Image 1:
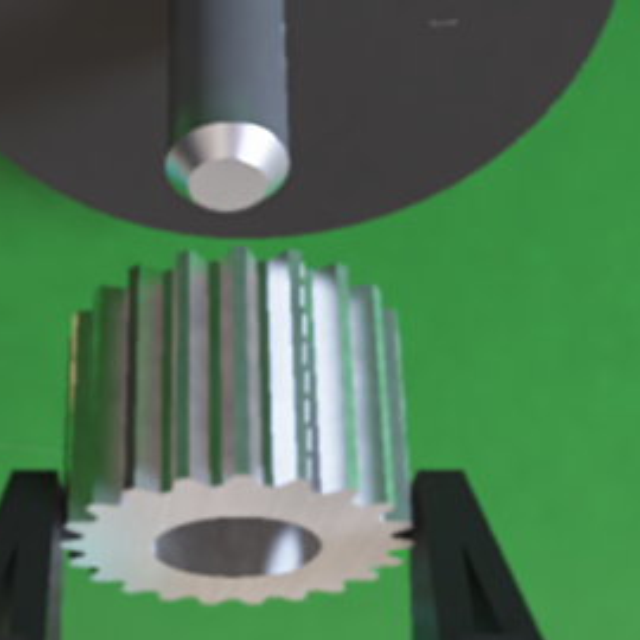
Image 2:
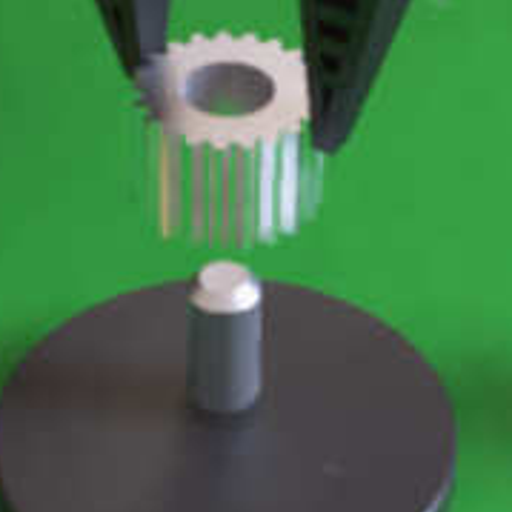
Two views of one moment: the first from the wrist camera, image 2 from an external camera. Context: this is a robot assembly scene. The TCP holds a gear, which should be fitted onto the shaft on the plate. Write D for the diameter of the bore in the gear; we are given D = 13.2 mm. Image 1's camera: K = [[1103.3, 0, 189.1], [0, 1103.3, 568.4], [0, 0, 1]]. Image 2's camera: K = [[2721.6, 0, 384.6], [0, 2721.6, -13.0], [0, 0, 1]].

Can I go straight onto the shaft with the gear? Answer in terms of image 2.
Yes. It's lined up and straight, so guide it straight on.
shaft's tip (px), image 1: (227, 185)
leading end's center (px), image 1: (233, 346)
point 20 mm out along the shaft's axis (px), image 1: (229, 384)
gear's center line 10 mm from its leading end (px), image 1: (234, 454)
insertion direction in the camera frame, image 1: [0.00, -0.94, 0.34]
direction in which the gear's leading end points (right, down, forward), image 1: [0.00, -0.94, 0.34]
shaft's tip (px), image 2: (223, 277)
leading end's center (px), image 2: (226, 190)
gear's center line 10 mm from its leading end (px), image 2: (227, 135)
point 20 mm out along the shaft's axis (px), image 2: (225, 170)
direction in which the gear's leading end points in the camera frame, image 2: [-0.05, 0.82, 0.56]
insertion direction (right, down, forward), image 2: [-0.04, 0.83, 0.56]
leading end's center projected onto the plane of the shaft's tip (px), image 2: (225, 278)
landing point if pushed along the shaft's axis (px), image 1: (231, 185)

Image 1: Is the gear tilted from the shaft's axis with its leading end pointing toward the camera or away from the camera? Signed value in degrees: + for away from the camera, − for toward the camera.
0
